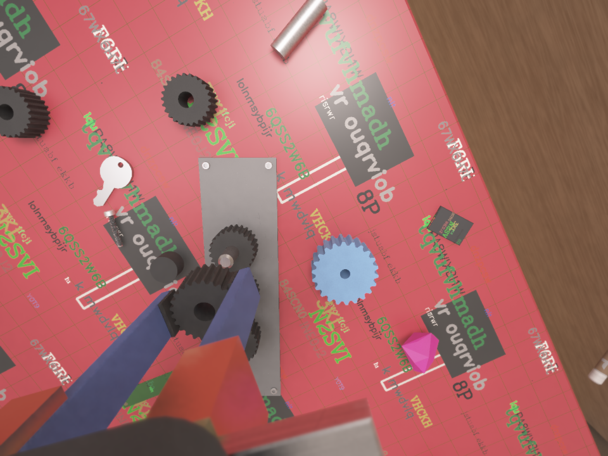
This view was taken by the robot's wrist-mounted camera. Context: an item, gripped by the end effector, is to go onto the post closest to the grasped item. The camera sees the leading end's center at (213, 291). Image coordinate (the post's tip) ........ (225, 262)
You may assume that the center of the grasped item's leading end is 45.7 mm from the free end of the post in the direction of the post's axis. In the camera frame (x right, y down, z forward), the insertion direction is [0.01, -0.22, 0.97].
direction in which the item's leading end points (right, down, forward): [-0.01, -0.32, 0.95]
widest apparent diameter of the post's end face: 10 px
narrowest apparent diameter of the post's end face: 10 px
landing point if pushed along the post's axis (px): (231, 263)
